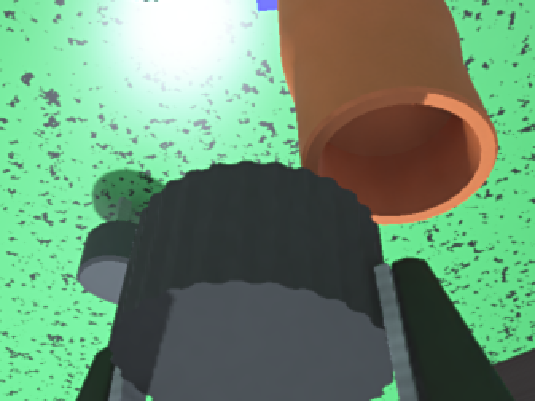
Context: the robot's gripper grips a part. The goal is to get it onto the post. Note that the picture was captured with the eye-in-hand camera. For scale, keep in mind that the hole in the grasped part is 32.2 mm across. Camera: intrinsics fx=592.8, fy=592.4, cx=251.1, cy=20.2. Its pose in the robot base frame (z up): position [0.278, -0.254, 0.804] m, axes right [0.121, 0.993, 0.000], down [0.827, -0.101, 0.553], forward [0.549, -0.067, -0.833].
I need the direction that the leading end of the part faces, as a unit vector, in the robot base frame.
[-0.01, 0.06, -1.00]

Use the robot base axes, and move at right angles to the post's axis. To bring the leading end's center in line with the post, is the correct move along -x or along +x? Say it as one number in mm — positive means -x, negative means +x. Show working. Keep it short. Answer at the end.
Move right ≈ 22.6 mm, along [-0.04, 1.00, 0.00]
Move farther from the camera ≈ -3.2 mm, along [1.00, 0.04, 0.00]
x: 22.6 × -0.04 + -3.2 × 1.0 = -4.1 mm
=> 4.1

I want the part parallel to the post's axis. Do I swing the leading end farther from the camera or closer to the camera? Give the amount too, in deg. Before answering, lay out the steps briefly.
If it were straight, the part would be seen about 54° from end-on
It's seen about 55° from end-on
Its rear end leans 55 - 54 = 1° farther from the camera, so its leading end points closer to the camera
=> farther, 1 degree

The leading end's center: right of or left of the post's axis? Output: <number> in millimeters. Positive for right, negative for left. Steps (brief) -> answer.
Leading end at (258, 243), post at (399, 164)
Gap along the axis ≈ 9.3 mm
Pushed straight on, it lands at (257, 193)
Its miss has a component of 144.2 px left
Scale that way ≈ 6.37 px/mm
Offset = 144.2 / 6.37 = 22.6 mm
=> -22.6

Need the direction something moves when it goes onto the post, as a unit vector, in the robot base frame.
[0.00, 0.00, -1.00]

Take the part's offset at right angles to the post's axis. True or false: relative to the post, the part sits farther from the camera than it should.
True
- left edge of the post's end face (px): (305, 174)
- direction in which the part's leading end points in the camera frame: [0.06, -0.56, 0.82]
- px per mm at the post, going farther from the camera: 4.5
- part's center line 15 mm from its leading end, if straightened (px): (259, 346)
